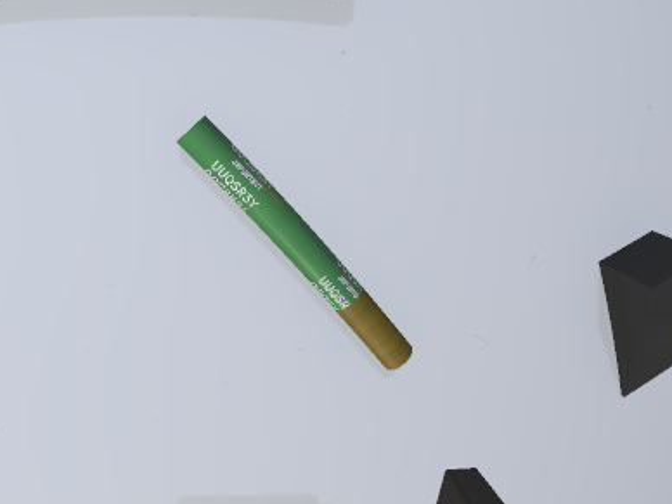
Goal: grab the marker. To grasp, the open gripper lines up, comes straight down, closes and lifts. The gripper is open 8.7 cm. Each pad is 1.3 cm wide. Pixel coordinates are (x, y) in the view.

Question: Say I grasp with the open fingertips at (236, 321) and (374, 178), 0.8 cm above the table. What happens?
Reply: It's held firmly, and lifts cleanly.
